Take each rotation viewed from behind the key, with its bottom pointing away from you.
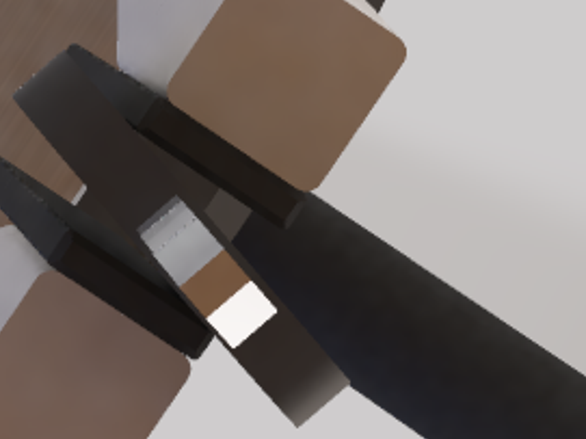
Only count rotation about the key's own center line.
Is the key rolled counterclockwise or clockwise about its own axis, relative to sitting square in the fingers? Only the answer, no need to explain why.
Counterclockwise
